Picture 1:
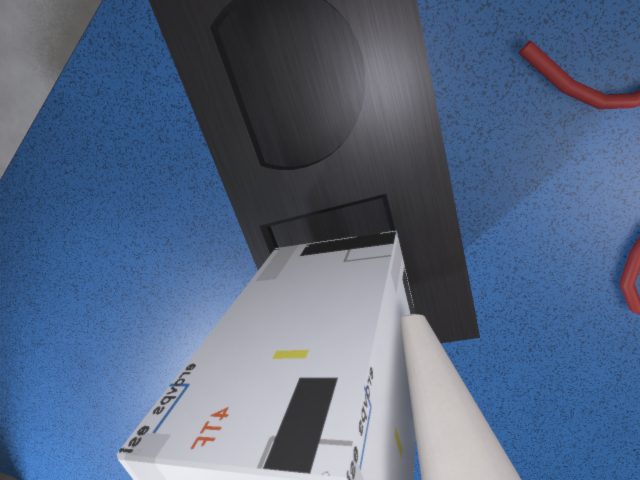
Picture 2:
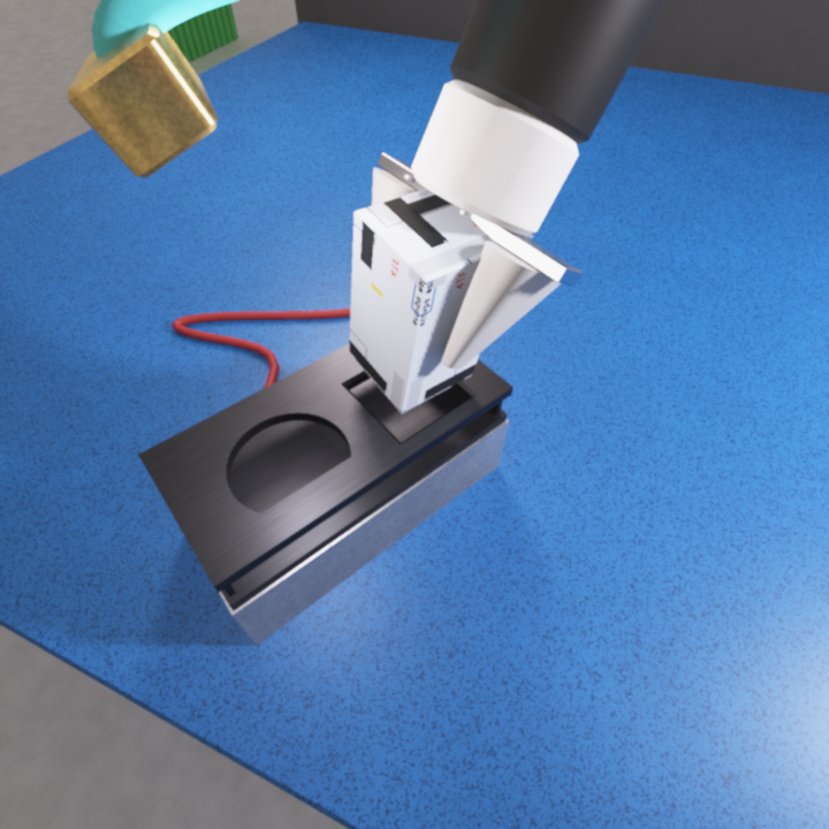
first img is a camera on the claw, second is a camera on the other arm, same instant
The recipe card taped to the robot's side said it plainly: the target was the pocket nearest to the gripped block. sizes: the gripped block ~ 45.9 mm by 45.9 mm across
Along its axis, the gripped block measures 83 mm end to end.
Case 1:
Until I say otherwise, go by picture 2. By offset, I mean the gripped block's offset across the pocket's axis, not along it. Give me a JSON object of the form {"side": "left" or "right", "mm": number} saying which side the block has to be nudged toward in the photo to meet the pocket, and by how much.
{"side": "left", "mm": 1.2}

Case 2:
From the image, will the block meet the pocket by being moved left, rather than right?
Yes

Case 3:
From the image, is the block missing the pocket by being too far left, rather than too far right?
No

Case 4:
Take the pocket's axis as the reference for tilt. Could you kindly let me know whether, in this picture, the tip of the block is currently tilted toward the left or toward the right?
The tip is tilted toward the left.

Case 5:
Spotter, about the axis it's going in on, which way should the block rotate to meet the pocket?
Counterclockwise

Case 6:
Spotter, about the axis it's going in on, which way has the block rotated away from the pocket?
Clockwise

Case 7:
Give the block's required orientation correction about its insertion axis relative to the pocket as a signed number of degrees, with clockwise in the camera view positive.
-1.5°

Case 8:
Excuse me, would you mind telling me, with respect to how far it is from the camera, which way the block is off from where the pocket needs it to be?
Too far from the camera

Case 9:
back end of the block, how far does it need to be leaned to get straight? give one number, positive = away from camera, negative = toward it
+4.4°

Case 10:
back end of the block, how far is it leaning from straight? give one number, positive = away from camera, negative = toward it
-4.4°
